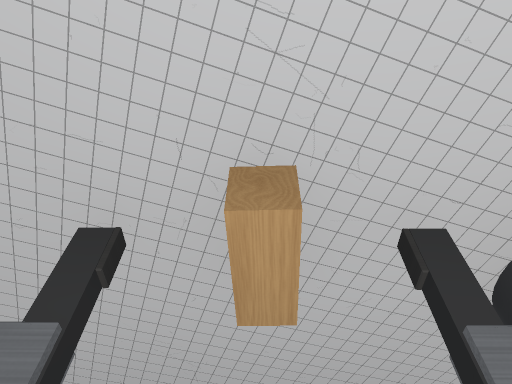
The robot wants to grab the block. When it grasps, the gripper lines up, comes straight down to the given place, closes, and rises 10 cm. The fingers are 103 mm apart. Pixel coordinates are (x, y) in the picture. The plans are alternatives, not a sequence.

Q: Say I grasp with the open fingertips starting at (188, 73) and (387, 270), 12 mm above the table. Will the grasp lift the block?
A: No.

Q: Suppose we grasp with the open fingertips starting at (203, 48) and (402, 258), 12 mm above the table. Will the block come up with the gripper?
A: No

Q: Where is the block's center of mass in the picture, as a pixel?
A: (265, 250)

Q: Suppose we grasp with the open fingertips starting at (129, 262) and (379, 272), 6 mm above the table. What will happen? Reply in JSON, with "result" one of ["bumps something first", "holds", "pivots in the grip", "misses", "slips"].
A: {"result": "holds"}

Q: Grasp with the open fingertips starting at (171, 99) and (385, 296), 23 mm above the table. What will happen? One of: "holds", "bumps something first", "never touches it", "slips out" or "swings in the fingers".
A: slips out

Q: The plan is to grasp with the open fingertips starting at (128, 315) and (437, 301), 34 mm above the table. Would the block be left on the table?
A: Yes

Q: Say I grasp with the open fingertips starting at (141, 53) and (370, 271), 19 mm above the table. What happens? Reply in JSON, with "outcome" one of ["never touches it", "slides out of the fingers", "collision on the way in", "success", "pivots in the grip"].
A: {"outcome": "slides out of the fingers"}

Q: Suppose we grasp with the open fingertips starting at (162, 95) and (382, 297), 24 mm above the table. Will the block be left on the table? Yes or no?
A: Yes
